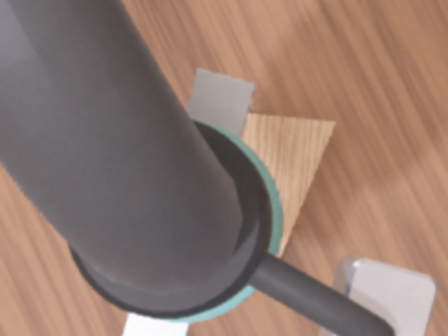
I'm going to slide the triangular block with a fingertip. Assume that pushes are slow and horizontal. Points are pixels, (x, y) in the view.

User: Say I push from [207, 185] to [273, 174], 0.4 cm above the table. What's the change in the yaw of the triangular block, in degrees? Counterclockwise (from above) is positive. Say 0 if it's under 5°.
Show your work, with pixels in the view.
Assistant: In the view, it goes mostly right.
The center of mass is at [281, 172].
The push's line passes through the center of mass.
Pushing right, through the center of mass, slides it with almost no turn.
Answer: 0
